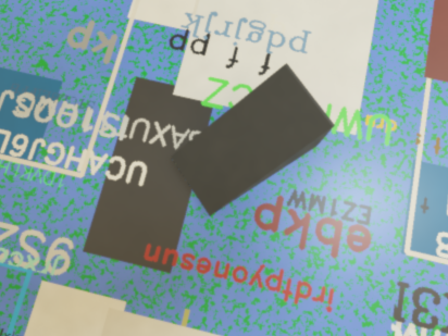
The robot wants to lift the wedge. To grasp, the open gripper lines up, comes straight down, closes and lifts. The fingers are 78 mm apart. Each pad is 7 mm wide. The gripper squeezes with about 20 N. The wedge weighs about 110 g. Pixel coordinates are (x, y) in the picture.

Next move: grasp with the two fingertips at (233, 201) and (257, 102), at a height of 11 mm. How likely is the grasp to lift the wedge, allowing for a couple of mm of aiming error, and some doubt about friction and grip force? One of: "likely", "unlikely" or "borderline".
unlikely
